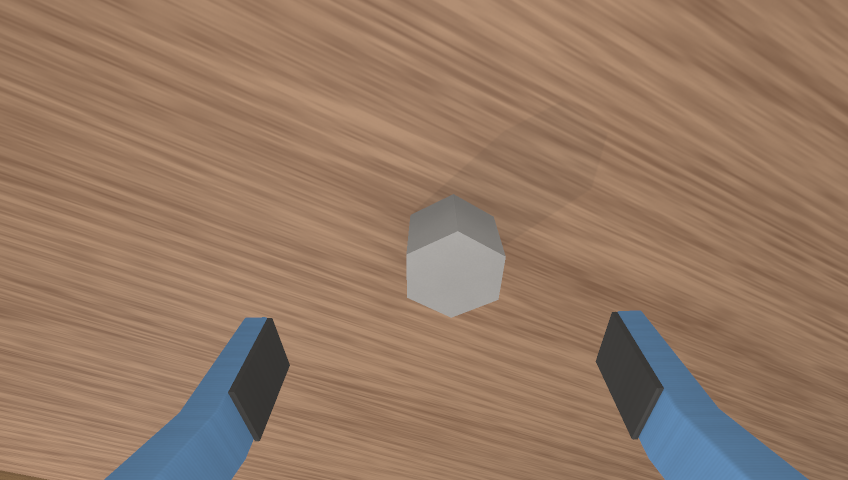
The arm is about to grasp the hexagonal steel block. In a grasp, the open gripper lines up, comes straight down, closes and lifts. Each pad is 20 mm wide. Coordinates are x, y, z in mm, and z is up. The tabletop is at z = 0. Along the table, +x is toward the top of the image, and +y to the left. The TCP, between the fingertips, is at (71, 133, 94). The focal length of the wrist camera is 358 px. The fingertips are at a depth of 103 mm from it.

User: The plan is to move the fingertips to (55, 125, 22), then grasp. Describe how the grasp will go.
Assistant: It's held firmly, and lifts cleanly.
